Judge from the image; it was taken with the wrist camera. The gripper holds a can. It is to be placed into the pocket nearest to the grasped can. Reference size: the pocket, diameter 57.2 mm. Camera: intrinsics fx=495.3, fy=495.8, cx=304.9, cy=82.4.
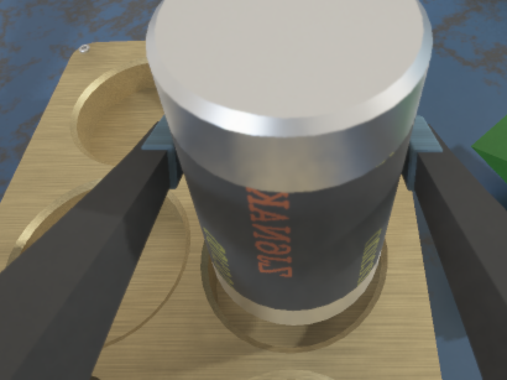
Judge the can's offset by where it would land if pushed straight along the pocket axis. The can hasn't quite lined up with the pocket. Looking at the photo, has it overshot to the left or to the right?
It has overshot to the right.

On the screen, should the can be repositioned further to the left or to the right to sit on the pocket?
It should be repositioned further to the left.

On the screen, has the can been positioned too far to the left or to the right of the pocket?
It has been positioned too far to the right.

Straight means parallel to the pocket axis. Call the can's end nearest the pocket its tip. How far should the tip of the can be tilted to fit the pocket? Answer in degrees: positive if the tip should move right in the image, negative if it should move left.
+3°

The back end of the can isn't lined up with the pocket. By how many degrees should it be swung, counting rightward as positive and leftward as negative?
-3°

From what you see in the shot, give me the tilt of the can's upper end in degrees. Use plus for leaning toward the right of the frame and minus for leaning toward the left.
3°

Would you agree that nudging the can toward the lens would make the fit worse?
Yes

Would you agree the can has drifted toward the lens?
Yes

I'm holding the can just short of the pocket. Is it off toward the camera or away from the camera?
It's off toward the camera.
